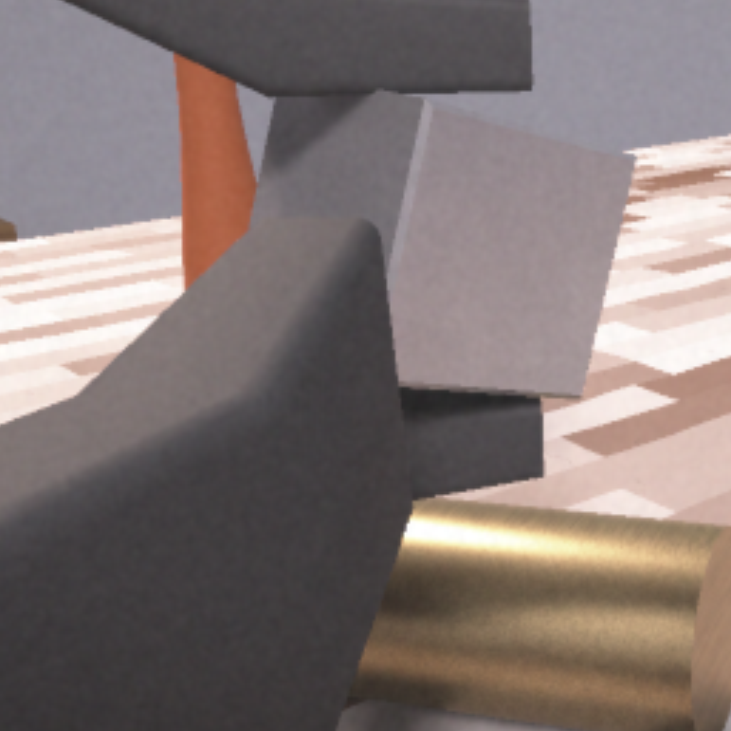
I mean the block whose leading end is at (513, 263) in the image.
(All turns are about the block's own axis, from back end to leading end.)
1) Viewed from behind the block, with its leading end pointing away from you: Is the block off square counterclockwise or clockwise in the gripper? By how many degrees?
18° counterclockwise

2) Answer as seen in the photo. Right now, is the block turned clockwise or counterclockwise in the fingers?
Clockwise

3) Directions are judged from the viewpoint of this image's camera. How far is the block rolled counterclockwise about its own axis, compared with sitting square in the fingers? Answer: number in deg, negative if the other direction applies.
-18

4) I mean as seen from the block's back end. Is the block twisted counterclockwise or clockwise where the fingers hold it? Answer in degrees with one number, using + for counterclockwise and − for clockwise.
18
